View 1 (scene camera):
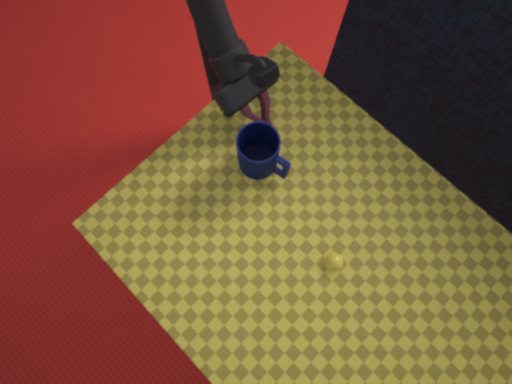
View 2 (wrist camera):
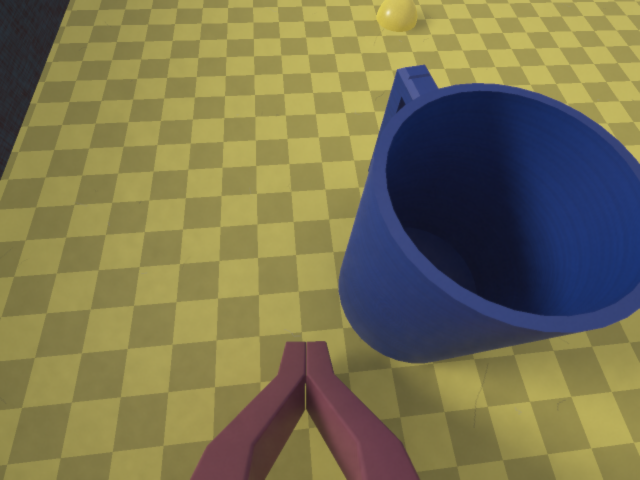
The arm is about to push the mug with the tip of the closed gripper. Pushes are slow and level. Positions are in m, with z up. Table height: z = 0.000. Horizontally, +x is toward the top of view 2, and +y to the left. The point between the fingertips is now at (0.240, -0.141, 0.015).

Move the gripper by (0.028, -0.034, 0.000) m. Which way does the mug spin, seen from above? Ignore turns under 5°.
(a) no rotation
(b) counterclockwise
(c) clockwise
a

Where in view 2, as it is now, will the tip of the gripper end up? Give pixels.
(377, 297)

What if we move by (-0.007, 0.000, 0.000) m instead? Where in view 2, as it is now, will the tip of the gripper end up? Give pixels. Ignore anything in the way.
(305, 375)

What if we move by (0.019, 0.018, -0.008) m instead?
(269, 319)

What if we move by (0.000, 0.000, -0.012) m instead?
(306, 361)
